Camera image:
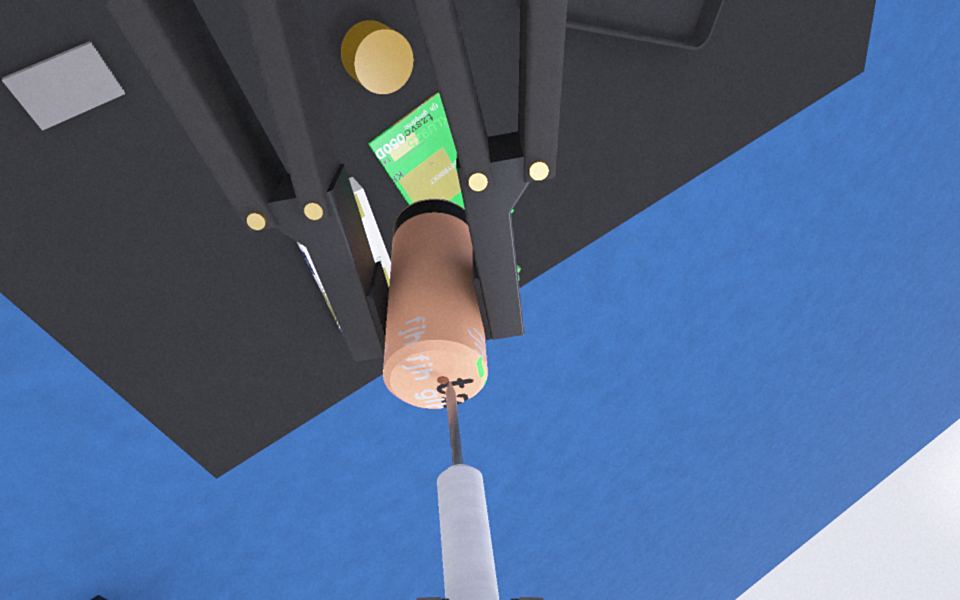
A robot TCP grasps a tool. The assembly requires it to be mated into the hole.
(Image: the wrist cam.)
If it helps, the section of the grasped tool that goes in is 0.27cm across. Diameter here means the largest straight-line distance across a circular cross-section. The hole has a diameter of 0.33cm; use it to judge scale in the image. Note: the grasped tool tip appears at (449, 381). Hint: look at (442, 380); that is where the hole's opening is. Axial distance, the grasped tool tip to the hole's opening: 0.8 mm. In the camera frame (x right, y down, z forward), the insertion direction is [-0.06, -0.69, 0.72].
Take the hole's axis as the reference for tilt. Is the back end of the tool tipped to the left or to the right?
right

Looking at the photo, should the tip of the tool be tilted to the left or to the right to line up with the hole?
To the right.

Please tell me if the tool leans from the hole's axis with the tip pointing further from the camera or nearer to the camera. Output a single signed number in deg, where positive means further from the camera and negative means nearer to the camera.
3

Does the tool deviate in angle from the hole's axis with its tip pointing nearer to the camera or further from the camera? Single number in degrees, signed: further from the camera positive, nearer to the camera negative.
3
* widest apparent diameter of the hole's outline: 12 px
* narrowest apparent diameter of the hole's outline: 8 px
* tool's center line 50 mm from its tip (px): (467, 558)
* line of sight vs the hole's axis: 51°
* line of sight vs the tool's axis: 47°
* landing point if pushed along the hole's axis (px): (449, 379)
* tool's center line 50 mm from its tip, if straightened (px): (454, 565)
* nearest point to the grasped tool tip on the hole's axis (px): (442, 382)
